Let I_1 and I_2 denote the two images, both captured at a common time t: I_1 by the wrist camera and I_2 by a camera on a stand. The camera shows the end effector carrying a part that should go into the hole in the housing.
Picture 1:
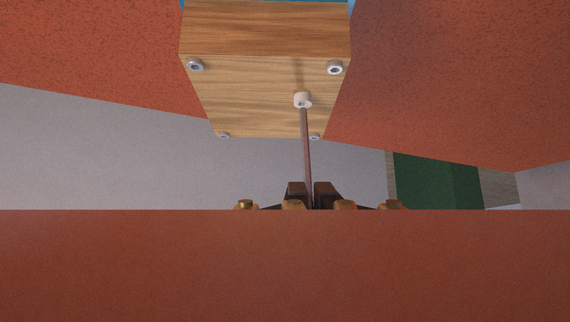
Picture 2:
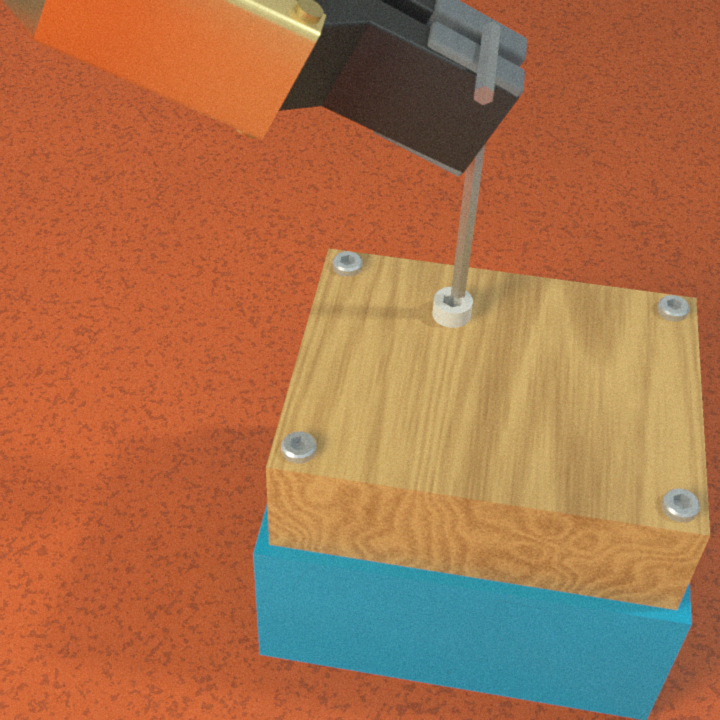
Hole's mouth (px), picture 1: (302, 104)
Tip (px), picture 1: (302, 108)
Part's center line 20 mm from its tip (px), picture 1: (305, 148)
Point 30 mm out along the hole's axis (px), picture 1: (303, 165)
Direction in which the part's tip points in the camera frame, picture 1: [-0.04, -0.95, 0.30]
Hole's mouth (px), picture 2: (453, 299)
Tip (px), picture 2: (457, 294)
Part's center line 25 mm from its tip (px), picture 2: (469, 200)
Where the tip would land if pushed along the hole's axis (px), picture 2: (457, 300)
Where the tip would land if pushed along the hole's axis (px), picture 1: (302, 105)
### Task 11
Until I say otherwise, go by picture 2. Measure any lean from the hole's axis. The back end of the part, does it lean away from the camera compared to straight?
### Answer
Yes
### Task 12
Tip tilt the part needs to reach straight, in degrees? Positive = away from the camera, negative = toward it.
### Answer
+3°
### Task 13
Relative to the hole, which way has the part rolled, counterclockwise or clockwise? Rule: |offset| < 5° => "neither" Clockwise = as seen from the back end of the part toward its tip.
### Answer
neither
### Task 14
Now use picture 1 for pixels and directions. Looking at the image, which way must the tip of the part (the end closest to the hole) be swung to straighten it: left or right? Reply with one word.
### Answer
right
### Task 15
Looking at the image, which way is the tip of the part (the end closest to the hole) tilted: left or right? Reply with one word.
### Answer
left
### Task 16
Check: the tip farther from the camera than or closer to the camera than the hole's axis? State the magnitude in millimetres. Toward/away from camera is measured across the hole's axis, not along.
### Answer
0.8 mm farther
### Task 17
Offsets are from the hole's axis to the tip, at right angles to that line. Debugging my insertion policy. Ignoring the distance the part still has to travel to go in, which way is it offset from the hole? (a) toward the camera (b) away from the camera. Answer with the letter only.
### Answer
b
